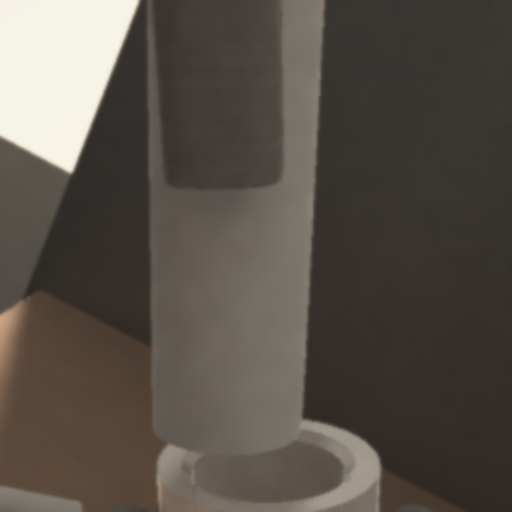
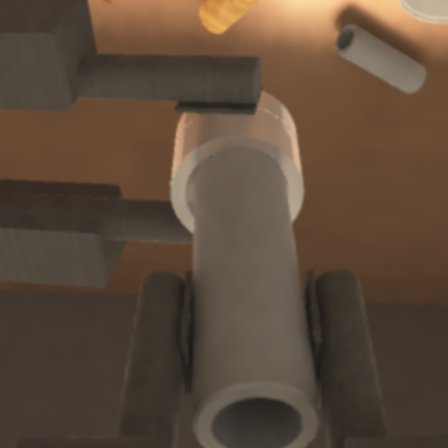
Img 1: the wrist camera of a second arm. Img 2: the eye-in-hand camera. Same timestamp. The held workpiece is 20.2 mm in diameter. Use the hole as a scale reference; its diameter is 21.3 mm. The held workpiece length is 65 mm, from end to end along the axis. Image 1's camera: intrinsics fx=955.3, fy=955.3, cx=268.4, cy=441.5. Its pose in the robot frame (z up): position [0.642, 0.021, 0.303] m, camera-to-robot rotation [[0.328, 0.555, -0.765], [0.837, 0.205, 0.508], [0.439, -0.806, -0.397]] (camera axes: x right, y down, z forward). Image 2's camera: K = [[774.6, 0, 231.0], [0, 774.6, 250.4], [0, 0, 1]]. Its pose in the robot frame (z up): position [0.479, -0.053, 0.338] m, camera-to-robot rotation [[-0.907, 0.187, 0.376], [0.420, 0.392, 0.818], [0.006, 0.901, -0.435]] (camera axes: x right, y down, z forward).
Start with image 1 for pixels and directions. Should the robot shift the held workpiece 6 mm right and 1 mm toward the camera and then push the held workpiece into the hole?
No. Swing the held workpiece's tail end 2 deg left, pivoting on its tip. Then make that move, and slide it straight in.
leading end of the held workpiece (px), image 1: (227, 425)
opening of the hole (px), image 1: (268, 461)
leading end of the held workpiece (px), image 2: (239, 186)
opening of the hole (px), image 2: (237, 194)
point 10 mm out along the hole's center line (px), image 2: (237, 219)
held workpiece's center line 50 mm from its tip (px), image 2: (252, 355)
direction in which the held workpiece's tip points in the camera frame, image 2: [-0.03, -0.64, 0.76]
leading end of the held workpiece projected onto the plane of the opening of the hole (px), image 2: (239, 173)
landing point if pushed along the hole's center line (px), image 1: (228, 458)
